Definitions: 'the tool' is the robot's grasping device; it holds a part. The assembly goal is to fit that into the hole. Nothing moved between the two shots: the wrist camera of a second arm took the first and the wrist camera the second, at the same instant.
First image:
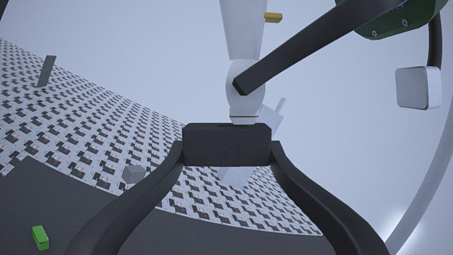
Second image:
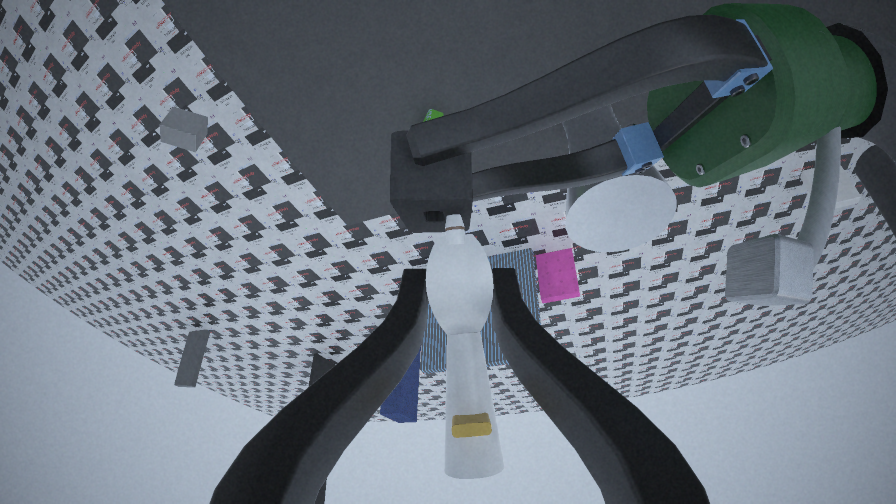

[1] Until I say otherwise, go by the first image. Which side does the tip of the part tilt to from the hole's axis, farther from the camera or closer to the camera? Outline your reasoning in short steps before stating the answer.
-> Tip at (243, 123)
50 mm back along its center line: (243, 31)
If it were straight, that would be at (243, 32)
The difference has a component of 1.6 px closer to the camera
At about 0.51 px/mm, that's 1.6 / 0.51 = 3.1 mm
Its tail end leans asin(3.1 / 50) = 4° that way, so its tip points farther from the camera
Answer: farther

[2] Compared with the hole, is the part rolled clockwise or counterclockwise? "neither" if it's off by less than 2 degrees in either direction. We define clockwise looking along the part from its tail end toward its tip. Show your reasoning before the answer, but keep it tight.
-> Across its tip, its midline runs from (232, 123) to (254, 123)
Matched to the hole, that would run from (232, 123) to (254, 123)
So it's rolled about 0°
Answer: neither

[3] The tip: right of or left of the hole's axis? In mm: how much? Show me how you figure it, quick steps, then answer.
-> Tip at (243, 123), hole at (231, 125)
Gap along the axis ≈ 2.2 mm
Pushed straight in, it lands at (243, 127)
Its miss has a component of 12.6 px right
Scale that way ≈ 1.78 px/mm
Offset = 12.6 / 1.78 = 7.1 mm
Answer: right, 7.1 mm

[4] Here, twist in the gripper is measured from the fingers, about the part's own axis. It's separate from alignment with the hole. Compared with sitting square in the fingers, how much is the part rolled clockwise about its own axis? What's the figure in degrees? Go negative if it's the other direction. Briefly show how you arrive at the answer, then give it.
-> Across its tip, its midline runs from (232, 123) to (254, 123)
Square in the fingers, that would run from (232, 123) to (254, 123)
So it's rolled about 0°
Answer: 0

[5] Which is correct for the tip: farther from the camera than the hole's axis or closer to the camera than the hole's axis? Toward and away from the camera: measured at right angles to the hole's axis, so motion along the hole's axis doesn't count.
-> closer
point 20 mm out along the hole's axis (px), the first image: (231, 90)
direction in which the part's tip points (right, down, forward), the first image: [0.01, 0.97, 0.24]
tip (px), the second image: (453, 218)
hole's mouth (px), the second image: (434, 217)
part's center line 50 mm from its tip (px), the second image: (467, 384)
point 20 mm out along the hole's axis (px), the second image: (435, 279)
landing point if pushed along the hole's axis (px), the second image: (453, 211)

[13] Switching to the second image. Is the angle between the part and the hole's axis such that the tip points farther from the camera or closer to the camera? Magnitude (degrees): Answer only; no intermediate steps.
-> 0 degrees
